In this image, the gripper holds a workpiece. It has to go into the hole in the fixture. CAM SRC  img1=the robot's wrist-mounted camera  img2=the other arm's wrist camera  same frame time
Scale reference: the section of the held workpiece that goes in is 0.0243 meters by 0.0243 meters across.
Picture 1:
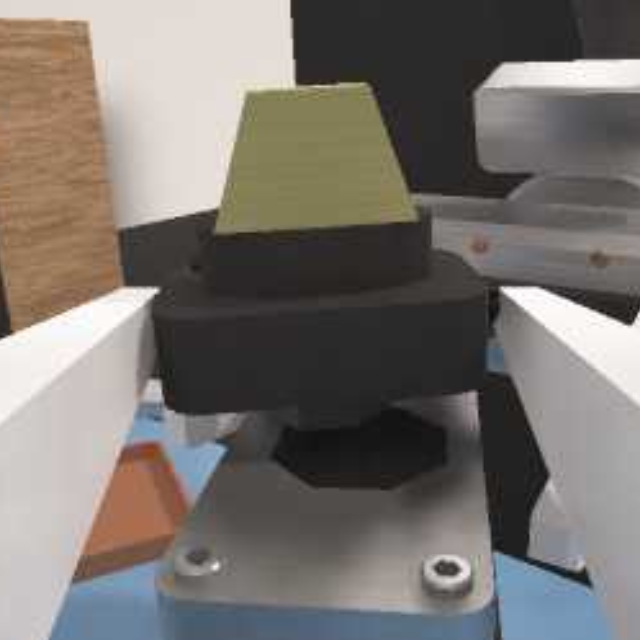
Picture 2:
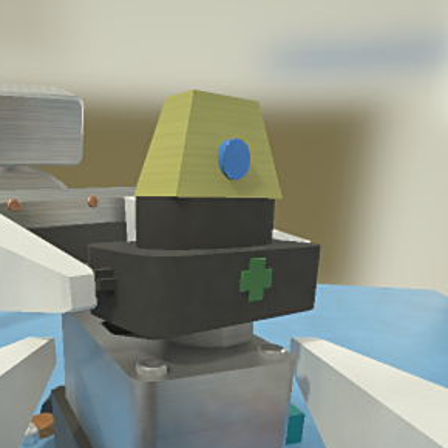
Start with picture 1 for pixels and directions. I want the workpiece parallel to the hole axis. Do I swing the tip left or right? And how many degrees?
0 degrees
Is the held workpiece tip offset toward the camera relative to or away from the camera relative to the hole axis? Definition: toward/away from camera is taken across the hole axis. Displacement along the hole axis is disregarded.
away
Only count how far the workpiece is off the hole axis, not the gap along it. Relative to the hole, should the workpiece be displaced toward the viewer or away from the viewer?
Toward the viewer
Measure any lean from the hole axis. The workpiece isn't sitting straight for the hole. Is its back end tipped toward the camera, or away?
Toward
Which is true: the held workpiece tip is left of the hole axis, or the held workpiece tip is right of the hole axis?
left
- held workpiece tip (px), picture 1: (324, 399)
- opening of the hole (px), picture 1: (360, 443)
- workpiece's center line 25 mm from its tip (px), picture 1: (317, 268)
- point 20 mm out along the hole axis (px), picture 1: (356, 327)
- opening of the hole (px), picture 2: (153, 323)
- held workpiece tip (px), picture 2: (205, 333)
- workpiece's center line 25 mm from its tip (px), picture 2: (208, 236)
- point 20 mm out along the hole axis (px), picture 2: (154, 252)
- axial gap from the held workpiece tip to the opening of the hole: 0.7 mm
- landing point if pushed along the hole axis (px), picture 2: (205, 336)
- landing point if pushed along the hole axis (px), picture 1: (325, 402)
